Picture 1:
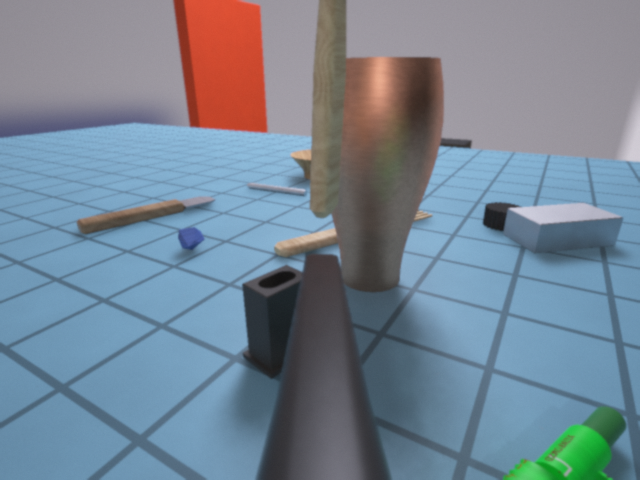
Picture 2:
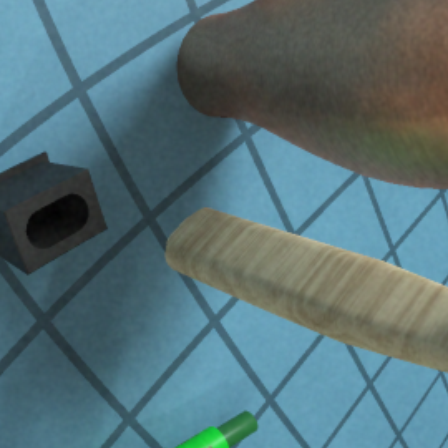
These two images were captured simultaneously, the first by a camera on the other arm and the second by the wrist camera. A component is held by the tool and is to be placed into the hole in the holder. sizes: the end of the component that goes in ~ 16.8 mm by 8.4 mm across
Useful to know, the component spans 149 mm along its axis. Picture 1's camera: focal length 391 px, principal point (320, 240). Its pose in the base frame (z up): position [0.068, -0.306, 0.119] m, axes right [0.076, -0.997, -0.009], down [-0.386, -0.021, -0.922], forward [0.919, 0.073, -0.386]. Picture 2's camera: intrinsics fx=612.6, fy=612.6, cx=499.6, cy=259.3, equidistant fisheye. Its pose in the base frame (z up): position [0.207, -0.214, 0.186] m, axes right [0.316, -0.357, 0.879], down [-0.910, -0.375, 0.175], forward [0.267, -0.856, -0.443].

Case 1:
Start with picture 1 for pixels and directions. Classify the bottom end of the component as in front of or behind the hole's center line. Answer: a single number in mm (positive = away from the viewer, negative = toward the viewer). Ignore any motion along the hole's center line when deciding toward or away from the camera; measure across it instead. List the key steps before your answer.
Picture 1: leading end at (323, 214), hole at (277, 279)
Picture 2: leading end at (182, 235), hole at (57, 221)
Let g be the gap along the axis, d the offset away from picture 1's camera, and s the offset to the right in picture 1
s ≈ 20.4 mm
In picture 1 it looks 25.9 mm out along the axis: 0.88 g + 0.47 d - 0.03 s = 25.9
In picture 2 it looks -6.8 mm across the axis (down is positive): -1.0 d - 0.02 s = -6.8
Solving: g = 26.7 mm, d = 6.4 mm
=> 6.4
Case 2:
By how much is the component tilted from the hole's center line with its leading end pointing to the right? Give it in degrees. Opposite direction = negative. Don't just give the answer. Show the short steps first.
Leading end at (323, 214)
50 mm back along its center line: (329, 86)
If it were straight, that would be at (323, 86)
The difference has a component of 5.8 px to the right
At about 2.71 px/mm, that's 5.8 / 2.71 = 2.1 mm
Its rear end leans asin(2.1 / 50) = 2° that way, so its leading end points to the left
=> -2
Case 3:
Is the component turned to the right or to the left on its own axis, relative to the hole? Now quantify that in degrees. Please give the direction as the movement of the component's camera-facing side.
Right, 19°
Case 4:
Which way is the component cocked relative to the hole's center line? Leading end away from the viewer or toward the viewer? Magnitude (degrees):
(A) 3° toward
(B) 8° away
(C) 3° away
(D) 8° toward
C
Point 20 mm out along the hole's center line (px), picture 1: (275, 236)
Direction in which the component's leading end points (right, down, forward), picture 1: [-0.04, 0.90, 0.43]
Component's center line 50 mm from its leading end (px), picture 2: (340, 293)
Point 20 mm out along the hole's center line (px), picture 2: (89, 232)
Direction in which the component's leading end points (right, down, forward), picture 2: [-0.88, -0.23, 0.41]
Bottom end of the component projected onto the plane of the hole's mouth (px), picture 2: (130, 220)
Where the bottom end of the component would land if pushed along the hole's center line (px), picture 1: (324, 270)
